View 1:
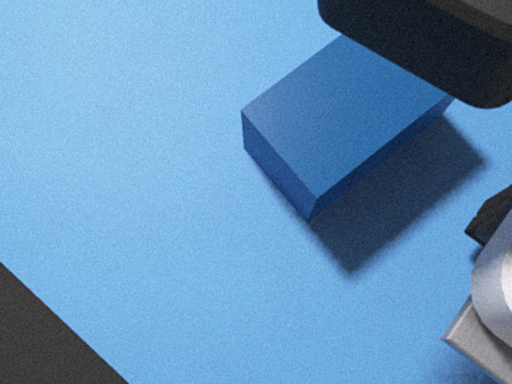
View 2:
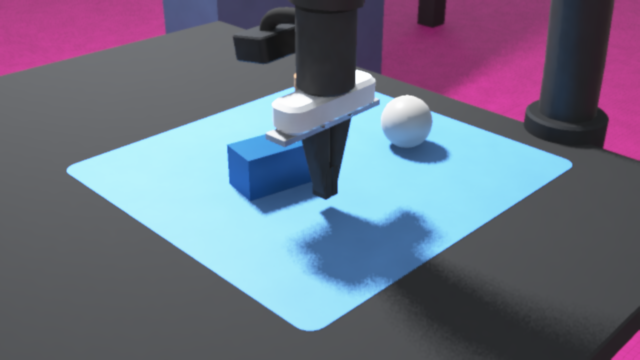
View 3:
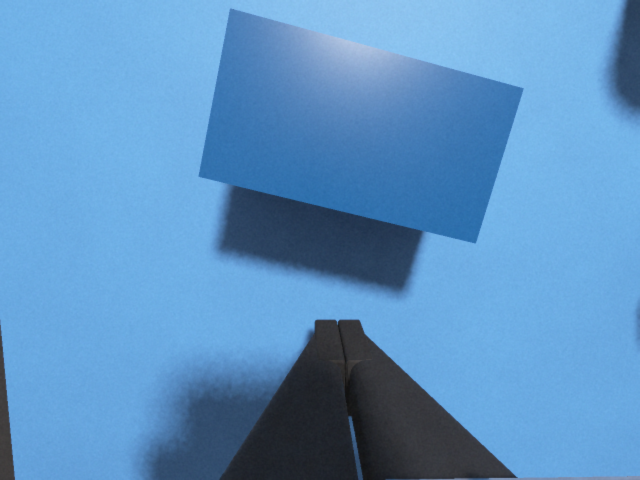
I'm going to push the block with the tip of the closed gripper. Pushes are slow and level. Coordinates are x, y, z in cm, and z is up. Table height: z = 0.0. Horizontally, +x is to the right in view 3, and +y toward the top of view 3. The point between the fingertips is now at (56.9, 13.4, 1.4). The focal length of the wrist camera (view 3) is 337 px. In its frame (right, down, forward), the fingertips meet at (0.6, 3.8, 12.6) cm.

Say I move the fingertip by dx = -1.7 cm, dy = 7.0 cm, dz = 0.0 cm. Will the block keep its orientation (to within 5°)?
No.

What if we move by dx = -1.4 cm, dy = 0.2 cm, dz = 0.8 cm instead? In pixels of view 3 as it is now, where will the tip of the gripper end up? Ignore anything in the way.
(299, 348)

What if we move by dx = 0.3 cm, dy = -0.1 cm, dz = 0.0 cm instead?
(345, 343)
